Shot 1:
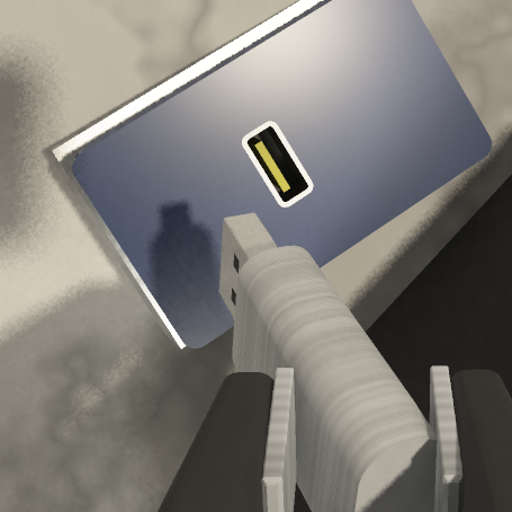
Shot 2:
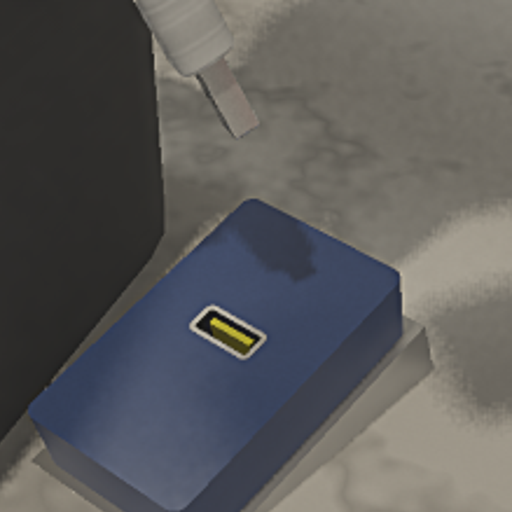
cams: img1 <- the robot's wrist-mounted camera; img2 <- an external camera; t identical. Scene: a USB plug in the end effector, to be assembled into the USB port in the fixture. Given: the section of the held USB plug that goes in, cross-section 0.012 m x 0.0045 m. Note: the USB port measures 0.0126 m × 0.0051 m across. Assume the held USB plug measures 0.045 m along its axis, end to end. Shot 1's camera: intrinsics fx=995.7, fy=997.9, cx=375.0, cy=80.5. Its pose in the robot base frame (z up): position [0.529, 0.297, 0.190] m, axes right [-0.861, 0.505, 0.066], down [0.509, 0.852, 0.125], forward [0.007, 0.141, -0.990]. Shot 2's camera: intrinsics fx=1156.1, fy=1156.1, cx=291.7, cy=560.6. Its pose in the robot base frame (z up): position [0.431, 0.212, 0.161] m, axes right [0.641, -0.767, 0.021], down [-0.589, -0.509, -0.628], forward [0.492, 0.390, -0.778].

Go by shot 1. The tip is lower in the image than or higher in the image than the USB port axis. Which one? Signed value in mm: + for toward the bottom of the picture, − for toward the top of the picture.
8.0
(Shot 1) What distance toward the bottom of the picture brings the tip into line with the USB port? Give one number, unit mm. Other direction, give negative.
-8.0
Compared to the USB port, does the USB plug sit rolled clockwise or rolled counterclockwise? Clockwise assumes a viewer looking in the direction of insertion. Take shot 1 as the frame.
Clockwise
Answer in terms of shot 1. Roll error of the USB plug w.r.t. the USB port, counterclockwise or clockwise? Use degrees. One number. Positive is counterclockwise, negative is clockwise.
-29
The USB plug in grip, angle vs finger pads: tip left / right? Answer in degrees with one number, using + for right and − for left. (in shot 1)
-26
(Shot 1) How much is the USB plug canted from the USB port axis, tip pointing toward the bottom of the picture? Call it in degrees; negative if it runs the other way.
-25
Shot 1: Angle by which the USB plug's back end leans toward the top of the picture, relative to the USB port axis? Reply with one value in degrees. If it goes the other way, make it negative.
-25
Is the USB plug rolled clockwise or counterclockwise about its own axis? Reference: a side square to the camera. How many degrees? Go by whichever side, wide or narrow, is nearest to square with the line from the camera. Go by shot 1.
28 degrees clockwise
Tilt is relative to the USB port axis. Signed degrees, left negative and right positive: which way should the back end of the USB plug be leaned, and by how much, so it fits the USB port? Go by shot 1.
-14°
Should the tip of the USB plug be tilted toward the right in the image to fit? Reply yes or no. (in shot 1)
yes
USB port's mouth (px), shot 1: (277, 164)
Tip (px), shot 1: (236, 252)
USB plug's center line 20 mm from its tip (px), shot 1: (295, 348)
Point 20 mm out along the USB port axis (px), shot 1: (298, 176)
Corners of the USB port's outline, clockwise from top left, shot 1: (245, 141), (271, 124), (309, 187), (284, 203)
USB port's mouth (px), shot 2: (227, 332)
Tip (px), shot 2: (240, 124)
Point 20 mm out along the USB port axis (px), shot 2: (208, 253)
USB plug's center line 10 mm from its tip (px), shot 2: (209, 66)
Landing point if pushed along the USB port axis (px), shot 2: (270, 282)
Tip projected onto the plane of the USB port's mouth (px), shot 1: (212, 213)
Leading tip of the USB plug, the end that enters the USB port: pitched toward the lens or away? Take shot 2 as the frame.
Toward the lens
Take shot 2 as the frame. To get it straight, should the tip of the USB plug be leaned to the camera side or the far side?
Lean it 23° to the far side.
